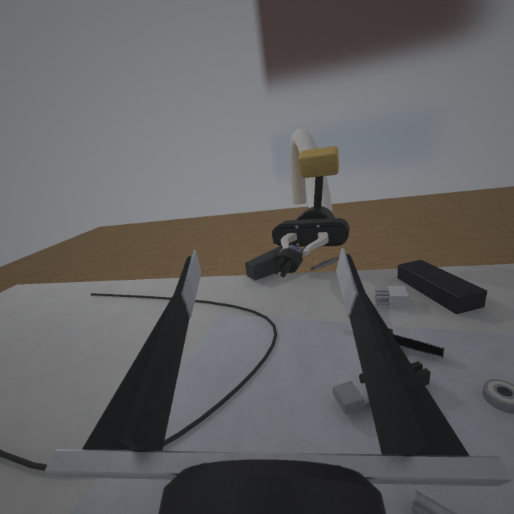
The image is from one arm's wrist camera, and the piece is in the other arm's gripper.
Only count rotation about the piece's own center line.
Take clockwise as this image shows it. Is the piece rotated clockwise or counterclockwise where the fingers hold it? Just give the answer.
Clockwise

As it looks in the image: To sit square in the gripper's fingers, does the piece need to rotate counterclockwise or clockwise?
Counterclockwise

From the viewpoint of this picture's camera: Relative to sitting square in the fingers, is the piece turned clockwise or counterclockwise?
Clockwise
